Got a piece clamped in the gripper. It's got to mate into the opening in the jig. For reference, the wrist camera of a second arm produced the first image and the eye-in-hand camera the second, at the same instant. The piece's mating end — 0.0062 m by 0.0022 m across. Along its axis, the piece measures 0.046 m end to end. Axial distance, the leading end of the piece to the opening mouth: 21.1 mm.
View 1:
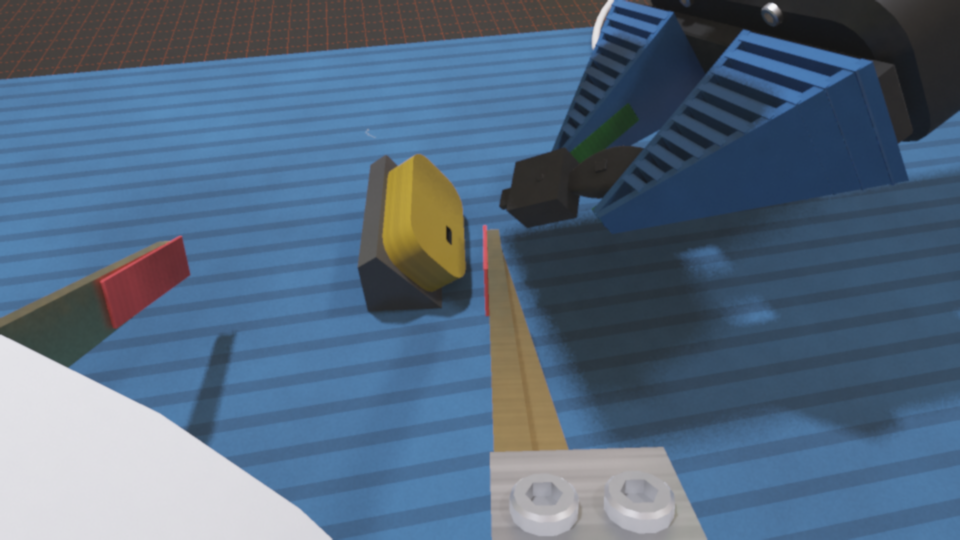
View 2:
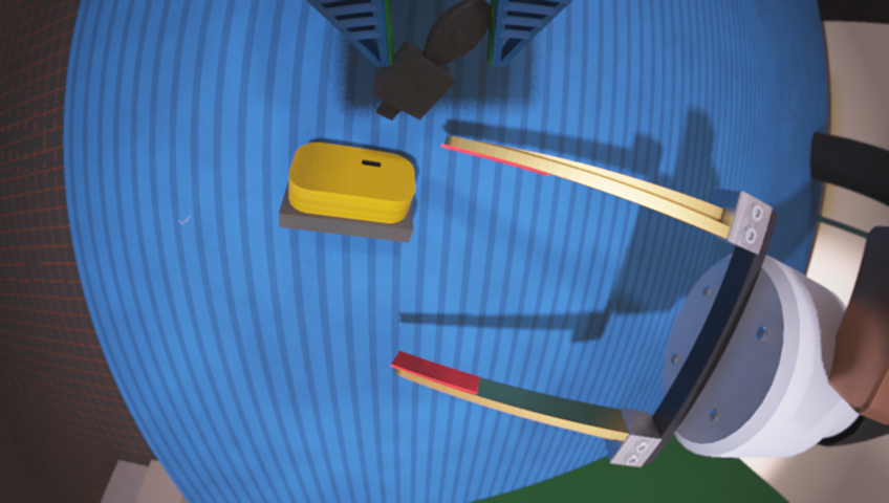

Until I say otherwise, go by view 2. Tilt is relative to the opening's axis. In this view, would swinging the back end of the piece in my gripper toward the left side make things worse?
No
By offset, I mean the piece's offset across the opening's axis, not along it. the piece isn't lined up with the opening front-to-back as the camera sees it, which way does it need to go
back, away from the camera
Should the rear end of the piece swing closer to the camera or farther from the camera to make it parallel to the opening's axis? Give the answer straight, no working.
Closer
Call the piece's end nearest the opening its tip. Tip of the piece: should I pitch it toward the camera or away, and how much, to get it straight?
Away, 2°
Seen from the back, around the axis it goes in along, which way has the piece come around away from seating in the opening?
Counterclockwise
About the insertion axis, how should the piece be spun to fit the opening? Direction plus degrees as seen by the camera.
CW 7°
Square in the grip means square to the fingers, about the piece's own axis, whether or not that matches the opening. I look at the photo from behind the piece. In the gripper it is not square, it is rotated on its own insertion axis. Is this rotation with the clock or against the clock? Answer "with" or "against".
against
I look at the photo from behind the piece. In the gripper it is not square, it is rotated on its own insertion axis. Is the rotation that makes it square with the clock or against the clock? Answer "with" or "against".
with
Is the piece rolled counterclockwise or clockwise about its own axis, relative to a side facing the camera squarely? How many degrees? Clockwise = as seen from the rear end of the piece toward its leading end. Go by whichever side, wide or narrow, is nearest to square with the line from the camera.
Counterclockwise, 24°
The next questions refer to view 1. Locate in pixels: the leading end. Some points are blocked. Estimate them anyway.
(502, 199)
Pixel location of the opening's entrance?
(449, 235)
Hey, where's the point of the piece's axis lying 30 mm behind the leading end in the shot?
(594, 176)
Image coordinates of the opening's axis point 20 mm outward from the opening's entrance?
(502, 205)
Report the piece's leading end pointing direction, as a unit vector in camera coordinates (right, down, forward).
[-0.77, 0.12, 0.63]
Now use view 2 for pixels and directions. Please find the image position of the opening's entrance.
(371, 163)
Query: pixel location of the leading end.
(384, 115)
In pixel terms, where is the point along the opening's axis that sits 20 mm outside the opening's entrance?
(383, 115)
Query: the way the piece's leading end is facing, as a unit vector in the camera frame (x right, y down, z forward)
[-0.65, 0.51, 0.57]
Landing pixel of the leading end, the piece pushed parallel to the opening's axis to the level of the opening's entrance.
(371, 166)
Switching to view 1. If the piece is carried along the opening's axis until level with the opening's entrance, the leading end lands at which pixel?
(445, 232)
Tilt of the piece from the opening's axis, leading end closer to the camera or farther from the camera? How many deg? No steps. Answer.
Farther, 18°
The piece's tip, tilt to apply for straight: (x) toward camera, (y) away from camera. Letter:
x
